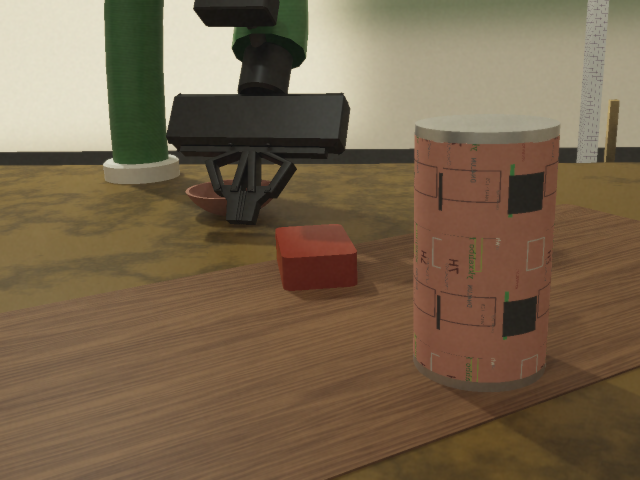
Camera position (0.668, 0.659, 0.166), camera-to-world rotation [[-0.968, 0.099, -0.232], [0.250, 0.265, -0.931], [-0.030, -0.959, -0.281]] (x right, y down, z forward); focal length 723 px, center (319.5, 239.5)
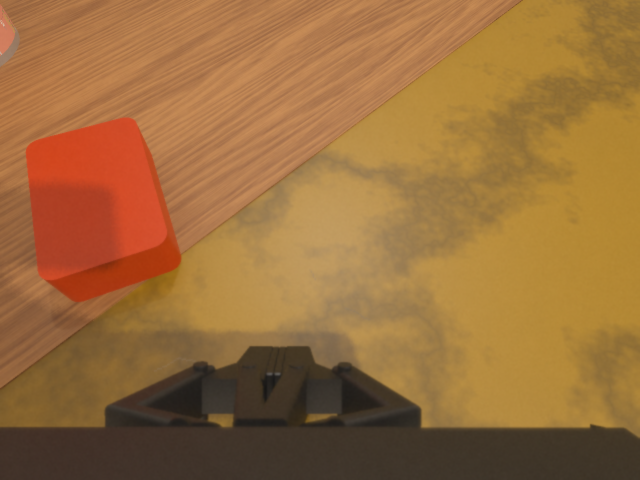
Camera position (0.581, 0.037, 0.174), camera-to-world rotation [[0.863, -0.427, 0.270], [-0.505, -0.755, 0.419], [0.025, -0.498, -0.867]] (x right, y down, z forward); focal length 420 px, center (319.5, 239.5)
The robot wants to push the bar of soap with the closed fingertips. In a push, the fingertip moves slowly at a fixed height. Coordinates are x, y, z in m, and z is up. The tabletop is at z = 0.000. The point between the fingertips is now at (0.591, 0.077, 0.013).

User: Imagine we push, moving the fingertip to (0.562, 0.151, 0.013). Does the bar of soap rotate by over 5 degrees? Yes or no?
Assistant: No
